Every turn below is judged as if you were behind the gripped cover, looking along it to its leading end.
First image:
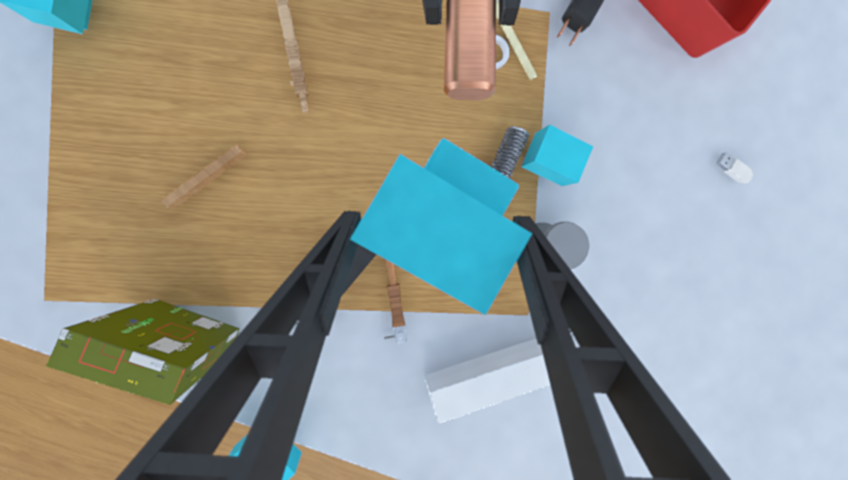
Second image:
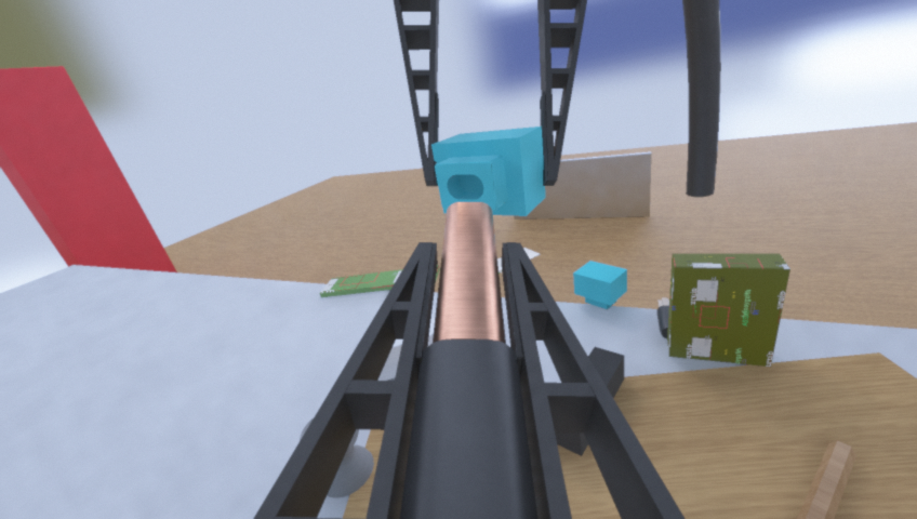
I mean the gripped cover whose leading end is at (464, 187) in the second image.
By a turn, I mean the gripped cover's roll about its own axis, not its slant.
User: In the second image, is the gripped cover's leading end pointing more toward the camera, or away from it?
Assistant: toward

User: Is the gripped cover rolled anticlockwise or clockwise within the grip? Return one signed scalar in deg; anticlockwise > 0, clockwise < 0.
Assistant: -9

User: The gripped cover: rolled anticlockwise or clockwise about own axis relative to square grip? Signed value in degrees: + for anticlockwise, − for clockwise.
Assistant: -9
